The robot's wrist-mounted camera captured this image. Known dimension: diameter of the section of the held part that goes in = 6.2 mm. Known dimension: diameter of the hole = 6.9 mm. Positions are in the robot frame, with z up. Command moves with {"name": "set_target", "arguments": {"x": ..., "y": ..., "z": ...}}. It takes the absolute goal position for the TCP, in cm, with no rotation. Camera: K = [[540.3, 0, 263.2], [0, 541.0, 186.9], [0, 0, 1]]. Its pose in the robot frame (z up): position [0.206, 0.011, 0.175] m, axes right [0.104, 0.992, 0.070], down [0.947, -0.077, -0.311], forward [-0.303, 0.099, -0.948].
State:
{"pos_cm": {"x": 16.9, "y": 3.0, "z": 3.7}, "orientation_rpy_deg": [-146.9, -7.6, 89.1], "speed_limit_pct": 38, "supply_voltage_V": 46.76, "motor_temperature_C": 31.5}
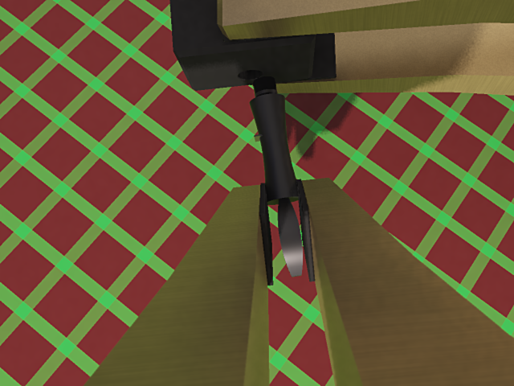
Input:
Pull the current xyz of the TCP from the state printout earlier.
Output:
{"x": 16.9, "y": 3.0, "z": 3.7}

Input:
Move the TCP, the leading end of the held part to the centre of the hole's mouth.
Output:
{"name": "set_target", "arguments": {"x": 16.7, "y": 2.7, "z": 3.6}}

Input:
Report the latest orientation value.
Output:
[-146.9, -7.6, 89.1]
